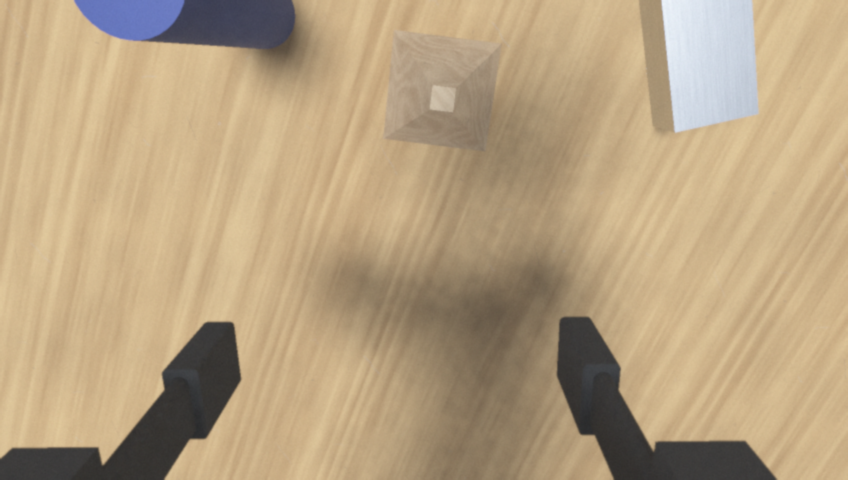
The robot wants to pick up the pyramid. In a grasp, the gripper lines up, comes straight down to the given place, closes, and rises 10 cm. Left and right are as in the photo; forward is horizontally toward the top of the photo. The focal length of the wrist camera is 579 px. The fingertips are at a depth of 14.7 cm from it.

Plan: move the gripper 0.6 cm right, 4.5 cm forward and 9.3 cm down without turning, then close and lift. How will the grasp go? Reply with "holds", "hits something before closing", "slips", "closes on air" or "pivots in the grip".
holds
